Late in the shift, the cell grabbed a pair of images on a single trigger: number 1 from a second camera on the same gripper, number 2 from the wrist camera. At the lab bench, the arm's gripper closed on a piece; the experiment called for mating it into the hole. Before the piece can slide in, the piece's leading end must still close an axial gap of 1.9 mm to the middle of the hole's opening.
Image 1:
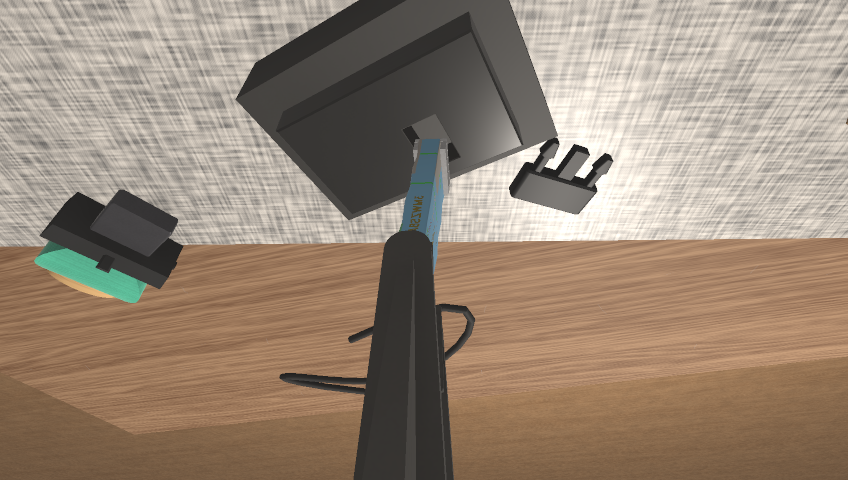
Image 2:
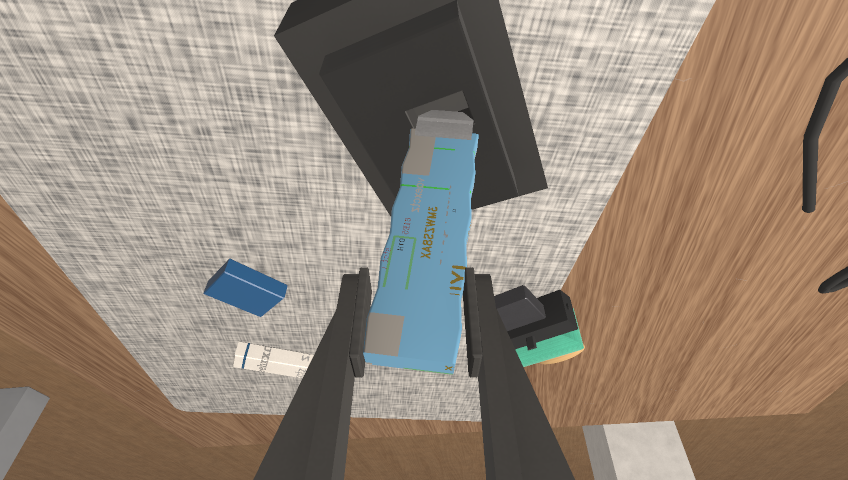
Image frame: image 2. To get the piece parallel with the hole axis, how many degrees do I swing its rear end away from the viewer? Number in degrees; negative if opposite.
-5
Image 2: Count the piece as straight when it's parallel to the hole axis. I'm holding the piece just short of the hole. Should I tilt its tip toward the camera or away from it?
Away from the camera.
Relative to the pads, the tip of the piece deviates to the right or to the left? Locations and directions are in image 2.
right
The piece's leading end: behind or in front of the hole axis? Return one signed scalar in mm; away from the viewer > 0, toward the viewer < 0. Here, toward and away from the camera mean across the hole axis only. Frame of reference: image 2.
-0.7
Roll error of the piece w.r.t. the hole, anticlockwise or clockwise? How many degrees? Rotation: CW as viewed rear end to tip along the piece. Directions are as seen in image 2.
22 degrees clockwise
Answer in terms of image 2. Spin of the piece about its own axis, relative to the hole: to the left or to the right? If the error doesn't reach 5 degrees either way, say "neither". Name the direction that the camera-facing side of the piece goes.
right
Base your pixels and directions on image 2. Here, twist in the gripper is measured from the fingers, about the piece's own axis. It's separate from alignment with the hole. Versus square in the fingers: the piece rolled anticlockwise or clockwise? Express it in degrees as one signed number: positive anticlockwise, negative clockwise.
0
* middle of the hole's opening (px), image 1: [431, 143]
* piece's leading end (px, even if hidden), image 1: [435, 151]
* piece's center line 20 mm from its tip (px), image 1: [429, 183]
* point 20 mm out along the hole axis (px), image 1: [432, 180]
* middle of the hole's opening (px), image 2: [440, 117]
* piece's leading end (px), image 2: [447, 118]
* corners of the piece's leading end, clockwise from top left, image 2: [432, 109], [462, 112], [461, 127], [432, 124]
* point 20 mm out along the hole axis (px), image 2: [442, 154]
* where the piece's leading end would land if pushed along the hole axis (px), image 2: [447, 115]
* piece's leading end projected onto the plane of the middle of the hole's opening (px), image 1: [434, 148]
